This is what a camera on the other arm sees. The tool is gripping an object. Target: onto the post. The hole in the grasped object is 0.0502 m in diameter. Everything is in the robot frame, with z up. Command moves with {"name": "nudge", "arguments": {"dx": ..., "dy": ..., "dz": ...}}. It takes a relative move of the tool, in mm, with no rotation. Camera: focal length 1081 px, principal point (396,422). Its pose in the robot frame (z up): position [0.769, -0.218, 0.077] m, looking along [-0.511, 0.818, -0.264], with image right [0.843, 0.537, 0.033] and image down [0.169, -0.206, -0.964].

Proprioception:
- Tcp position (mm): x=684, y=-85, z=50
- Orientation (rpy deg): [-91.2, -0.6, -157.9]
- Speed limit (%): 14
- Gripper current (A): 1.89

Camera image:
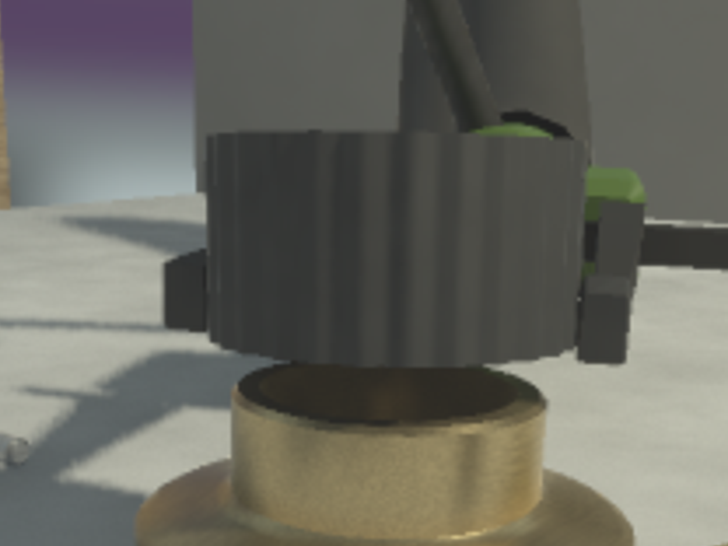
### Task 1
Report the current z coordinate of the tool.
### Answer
50
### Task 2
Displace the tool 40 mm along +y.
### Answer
{"name": "nudge", "arguments": {"dx": 0, "dy": 40, "dz": 0}}
